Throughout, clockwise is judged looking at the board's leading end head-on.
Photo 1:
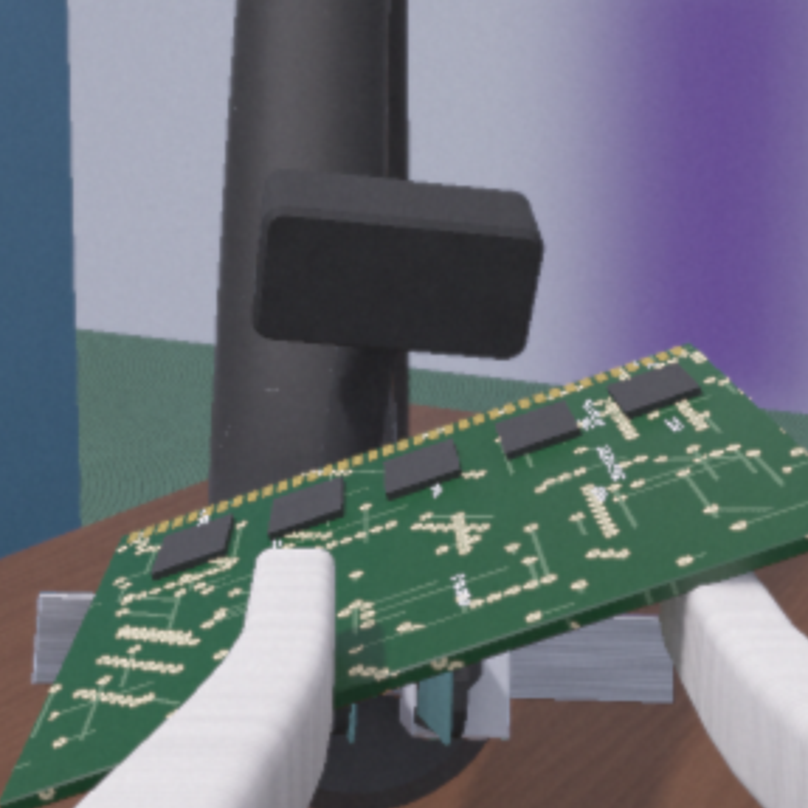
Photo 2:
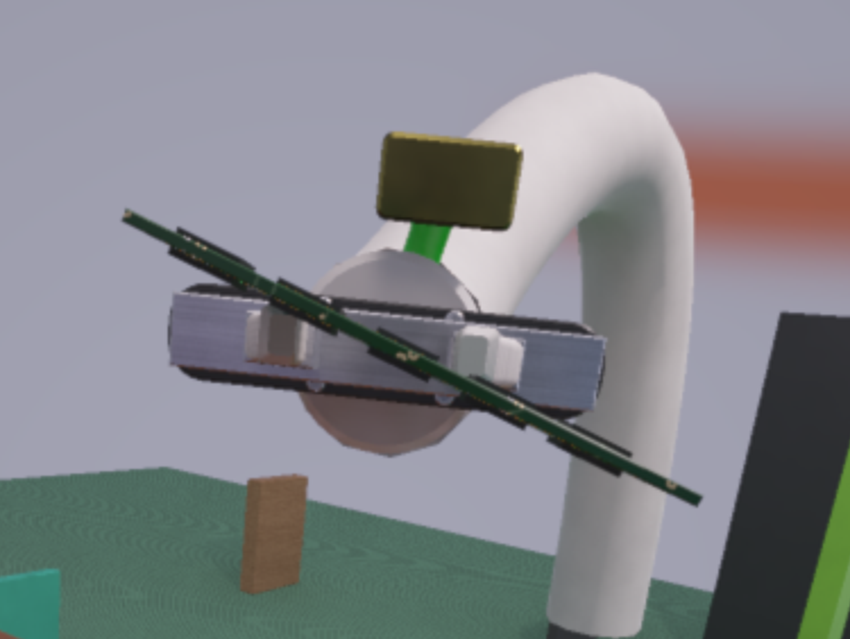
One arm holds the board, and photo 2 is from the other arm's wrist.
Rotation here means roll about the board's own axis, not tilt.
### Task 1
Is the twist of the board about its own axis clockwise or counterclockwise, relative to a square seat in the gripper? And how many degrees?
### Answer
Clockwise, 19°
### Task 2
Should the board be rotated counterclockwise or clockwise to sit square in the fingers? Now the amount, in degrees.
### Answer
Counterclockwise, 19°
